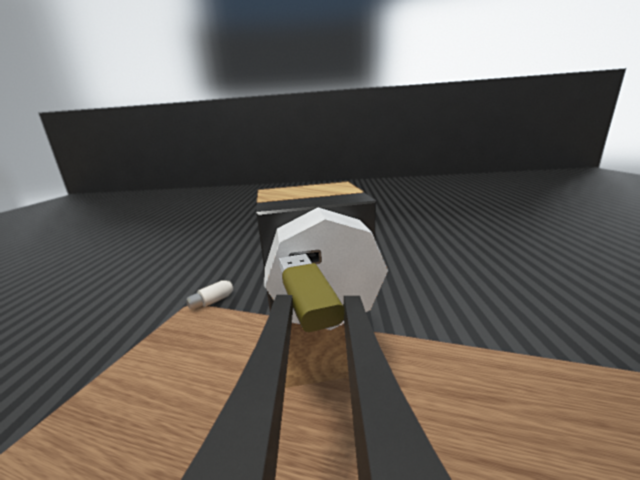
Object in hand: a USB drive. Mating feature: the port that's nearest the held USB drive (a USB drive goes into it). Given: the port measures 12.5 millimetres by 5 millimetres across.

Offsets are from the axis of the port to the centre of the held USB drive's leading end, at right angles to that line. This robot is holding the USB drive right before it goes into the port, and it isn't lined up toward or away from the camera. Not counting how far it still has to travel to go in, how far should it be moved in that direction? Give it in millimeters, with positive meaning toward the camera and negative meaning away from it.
-1.3 mm

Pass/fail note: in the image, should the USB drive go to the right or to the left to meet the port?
To the right

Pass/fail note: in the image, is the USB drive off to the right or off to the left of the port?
Off to the left

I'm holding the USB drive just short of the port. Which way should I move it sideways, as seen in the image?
Right.

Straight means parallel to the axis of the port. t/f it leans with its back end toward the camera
false

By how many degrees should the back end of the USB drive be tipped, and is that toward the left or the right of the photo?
8°, toward the left.

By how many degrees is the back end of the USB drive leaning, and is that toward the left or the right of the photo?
8°, toward the right.

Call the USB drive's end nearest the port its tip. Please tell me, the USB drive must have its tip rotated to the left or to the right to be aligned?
To the right.
